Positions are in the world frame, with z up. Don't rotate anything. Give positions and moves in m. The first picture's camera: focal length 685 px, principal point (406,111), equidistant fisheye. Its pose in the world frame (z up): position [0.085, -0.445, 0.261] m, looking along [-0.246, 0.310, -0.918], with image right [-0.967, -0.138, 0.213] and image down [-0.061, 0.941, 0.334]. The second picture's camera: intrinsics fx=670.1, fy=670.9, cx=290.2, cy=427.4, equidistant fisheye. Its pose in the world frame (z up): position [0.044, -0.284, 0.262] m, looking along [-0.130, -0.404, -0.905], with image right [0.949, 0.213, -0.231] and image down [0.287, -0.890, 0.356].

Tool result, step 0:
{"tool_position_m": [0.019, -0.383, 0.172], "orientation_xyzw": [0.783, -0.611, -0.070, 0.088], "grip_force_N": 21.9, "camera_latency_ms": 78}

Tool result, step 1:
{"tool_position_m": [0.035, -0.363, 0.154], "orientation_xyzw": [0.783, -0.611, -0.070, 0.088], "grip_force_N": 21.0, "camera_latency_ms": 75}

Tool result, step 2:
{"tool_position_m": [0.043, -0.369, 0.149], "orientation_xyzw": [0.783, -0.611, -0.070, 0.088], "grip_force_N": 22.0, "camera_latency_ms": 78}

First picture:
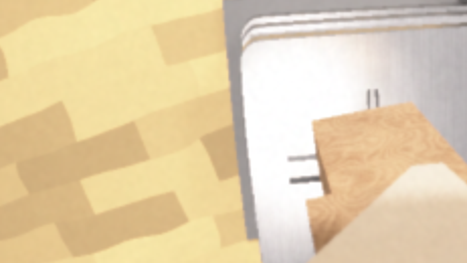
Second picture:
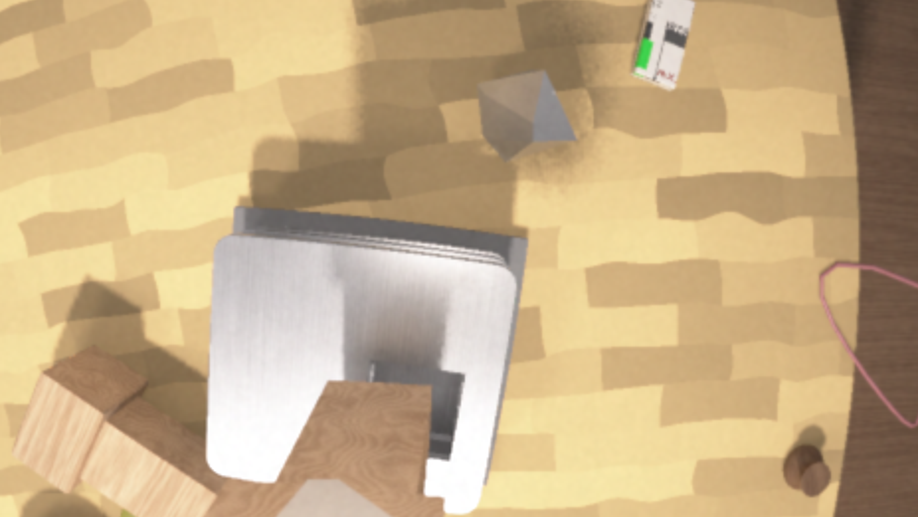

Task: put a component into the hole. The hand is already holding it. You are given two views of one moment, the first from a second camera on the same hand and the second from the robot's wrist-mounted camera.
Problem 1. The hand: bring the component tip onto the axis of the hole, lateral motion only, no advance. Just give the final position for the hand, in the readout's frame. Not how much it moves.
[0.052, -0.367, 0.149]
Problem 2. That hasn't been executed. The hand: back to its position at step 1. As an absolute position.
[0.035, -0.363, 0.154]
